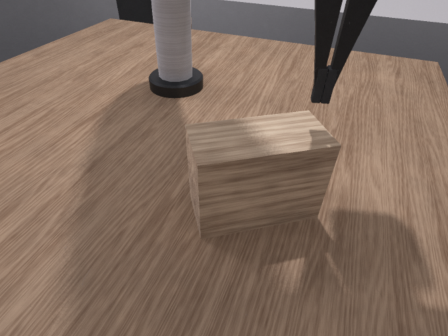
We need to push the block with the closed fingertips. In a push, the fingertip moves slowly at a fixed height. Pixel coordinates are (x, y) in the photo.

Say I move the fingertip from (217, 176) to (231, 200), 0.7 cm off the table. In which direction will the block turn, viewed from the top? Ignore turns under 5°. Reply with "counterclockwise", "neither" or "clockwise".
counterclockwise
